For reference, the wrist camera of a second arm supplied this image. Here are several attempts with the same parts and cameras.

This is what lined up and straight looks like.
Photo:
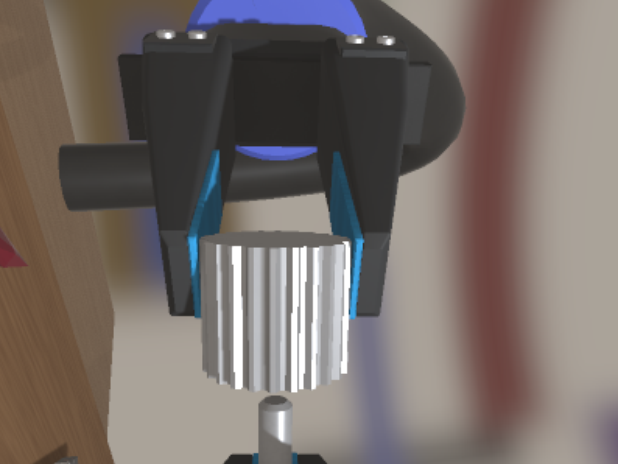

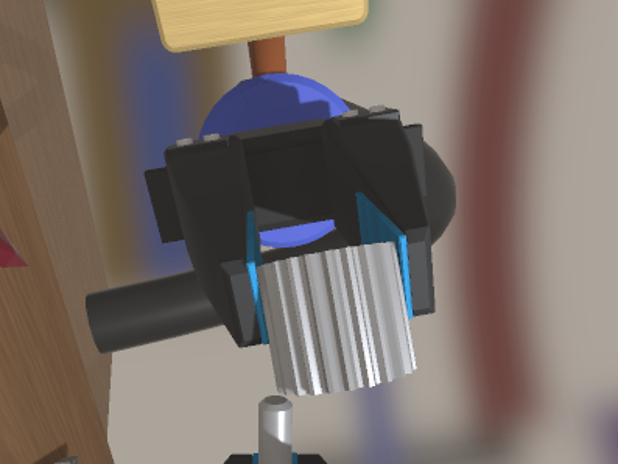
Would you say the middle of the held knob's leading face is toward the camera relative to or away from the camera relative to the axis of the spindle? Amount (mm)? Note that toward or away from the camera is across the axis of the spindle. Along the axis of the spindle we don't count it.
away, 2 mm

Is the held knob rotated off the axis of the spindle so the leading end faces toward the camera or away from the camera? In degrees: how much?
toward, 12 degrees
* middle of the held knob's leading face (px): (346, 377)
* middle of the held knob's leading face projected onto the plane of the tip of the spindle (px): (345, 397)

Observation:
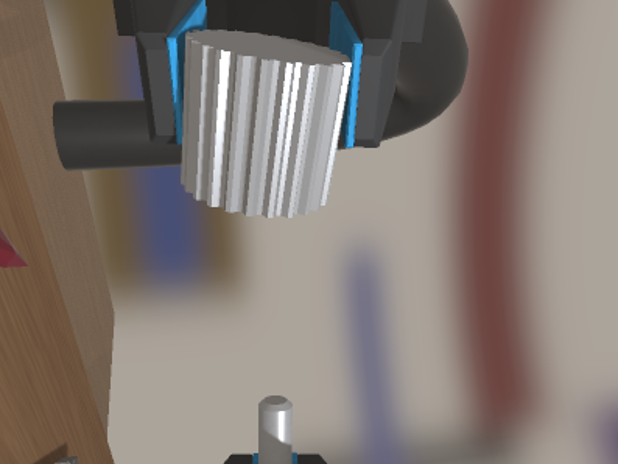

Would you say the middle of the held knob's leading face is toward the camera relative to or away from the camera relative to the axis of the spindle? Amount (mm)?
away, 5 mm

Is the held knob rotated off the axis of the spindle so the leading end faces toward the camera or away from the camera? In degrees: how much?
away, 19 degrees
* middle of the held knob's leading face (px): (255, 186)
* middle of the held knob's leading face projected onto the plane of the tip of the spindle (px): (256, 388)
